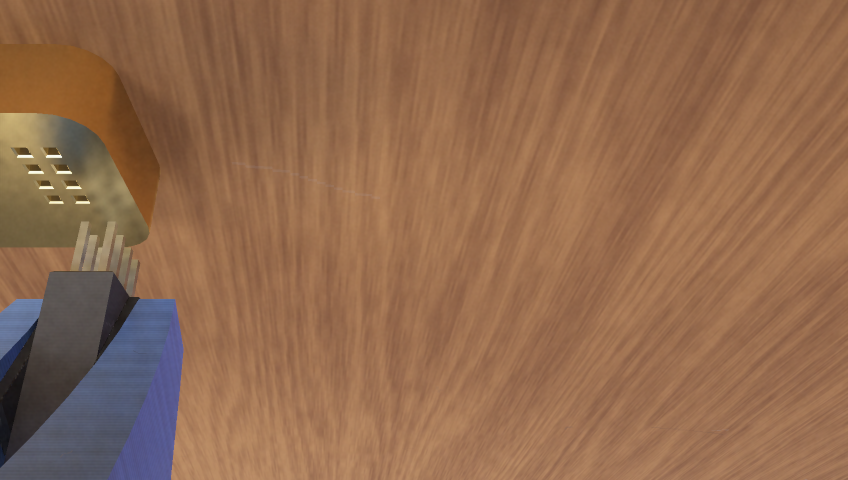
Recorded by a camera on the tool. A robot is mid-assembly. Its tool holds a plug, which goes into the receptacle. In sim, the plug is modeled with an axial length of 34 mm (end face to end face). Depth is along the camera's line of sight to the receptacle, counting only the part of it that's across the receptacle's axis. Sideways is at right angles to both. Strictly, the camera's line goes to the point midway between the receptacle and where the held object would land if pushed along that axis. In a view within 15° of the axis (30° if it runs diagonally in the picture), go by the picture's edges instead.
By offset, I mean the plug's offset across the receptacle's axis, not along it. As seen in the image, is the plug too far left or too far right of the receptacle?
Too far right
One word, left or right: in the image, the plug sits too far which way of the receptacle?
right
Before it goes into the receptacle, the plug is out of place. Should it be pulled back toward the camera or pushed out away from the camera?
Pulled back
